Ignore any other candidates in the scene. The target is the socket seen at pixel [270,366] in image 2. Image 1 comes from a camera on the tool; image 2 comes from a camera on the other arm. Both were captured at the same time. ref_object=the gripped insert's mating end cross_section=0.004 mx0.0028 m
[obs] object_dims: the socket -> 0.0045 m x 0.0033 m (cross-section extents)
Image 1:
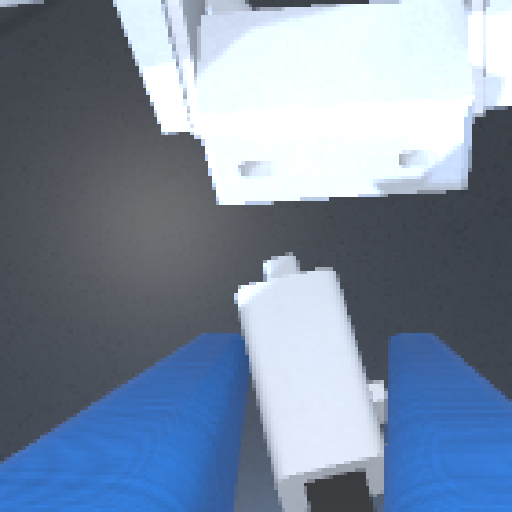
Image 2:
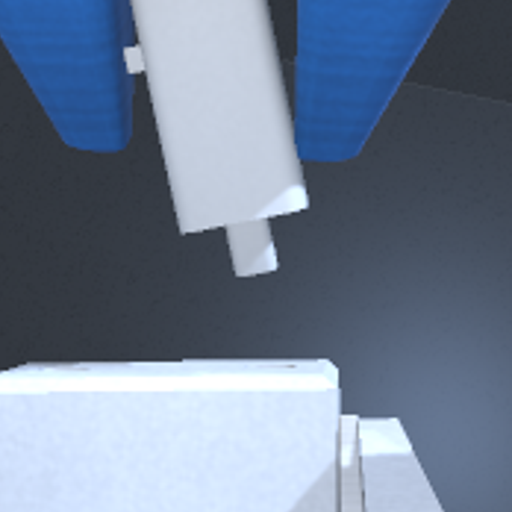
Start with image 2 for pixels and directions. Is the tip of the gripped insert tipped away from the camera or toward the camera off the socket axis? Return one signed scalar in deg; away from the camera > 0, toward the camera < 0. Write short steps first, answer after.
If it were straight, the gripped insert would be seen about 90° from end-on
It's seen about 81° from end-on
Its rear end leans 90 - 81 = 9° toward the camera, so its tip points away from the camera
Answer: +9
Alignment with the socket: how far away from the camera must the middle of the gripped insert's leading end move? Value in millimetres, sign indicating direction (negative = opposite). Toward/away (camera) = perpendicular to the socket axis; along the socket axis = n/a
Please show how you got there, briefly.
Image 2: tip at [257, 271], socket at [270, 366]
Image 1: tip at [280, 263], socket at [258, 168]
Let g be the gap along the axis, d the offset away from image 2's camera, and s the offset to the right in image 2
s ≈ -1.1 mm
In image 2 it looks 8.8 mm out along the axis: 1.0 g + 0.08 d = 8.8
In image 1 it looks 11.1 mm out along the axis: 0.82 g + 0.56 d + 0.1 s = 11.1
Solving: g = 8.2 mm, d = 8.1 mm
Answer: -8.1
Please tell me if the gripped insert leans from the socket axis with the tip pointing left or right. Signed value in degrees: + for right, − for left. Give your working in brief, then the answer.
Tip at [257, 271]
20 mm back along its center line: [212, 60]
If it were straight, that would be at [255, 58]
The difference has a component of 41.7 px left
At about 10.87 px/mm, that's 41.7 / 10.87 = 3.8 mm
Its rear end leans asin(3.8 / 20) = 11° that way, so its tip points right
Answer: +11
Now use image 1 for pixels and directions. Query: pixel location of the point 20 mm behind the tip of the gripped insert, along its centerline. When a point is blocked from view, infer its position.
[314, 404]
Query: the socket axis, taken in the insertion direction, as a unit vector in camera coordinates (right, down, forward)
[-0.07, -0.87, 0.49]
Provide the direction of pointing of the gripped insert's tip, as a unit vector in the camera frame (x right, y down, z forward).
[-0.25, -0.75, 0.61]
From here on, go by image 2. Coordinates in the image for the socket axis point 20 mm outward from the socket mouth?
[267, 137]
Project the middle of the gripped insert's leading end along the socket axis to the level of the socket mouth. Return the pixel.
[258, 359]
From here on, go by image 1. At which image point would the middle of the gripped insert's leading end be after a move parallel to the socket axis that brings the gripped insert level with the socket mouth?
[279, 204]
